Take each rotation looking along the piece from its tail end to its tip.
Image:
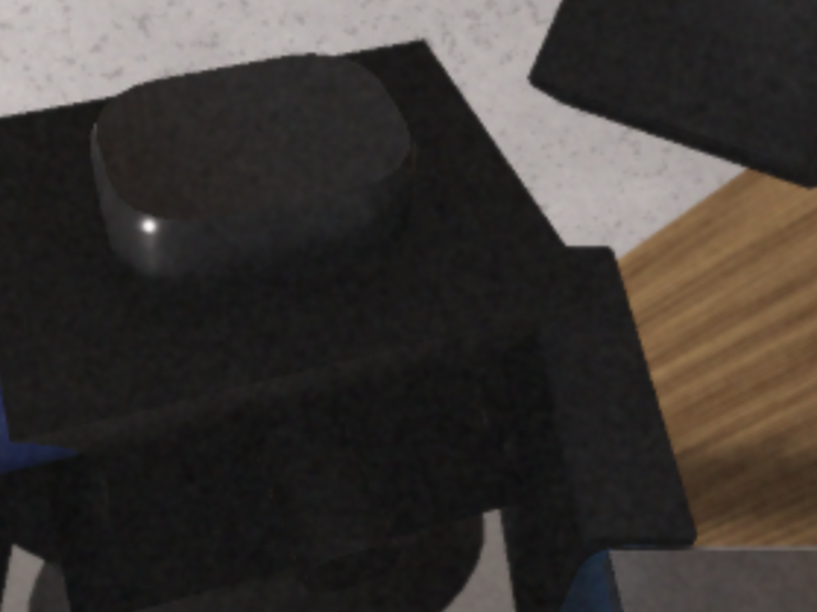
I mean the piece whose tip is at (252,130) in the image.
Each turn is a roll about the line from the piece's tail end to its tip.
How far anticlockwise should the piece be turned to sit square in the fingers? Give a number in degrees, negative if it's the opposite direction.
17
